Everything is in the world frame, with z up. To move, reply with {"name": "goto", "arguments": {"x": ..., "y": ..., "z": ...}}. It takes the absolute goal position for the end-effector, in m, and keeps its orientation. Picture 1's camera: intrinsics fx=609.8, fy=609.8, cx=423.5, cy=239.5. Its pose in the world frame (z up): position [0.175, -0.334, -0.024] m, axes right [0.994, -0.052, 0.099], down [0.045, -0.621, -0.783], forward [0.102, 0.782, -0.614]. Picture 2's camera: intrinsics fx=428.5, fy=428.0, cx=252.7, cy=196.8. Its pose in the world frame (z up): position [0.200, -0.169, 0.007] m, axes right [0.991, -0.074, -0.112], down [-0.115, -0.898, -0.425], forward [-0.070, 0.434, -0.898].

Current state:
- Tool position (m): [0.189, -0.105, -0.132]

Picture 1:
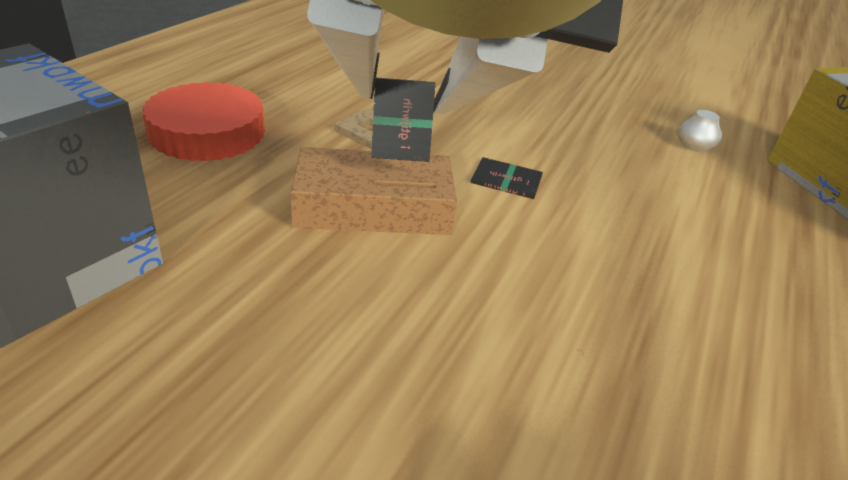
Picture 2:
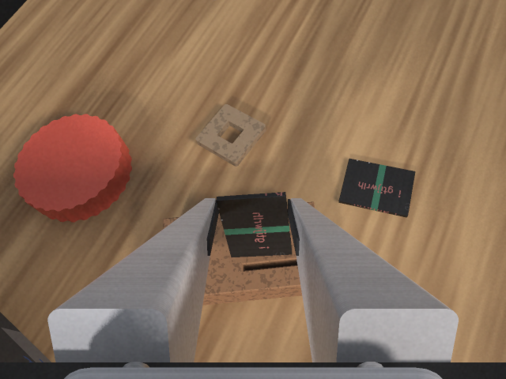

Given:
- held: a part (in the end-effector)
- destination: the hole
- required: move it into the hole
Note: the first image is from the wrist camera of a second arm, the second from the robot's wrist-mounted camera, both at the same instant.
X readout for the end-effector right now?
0.189
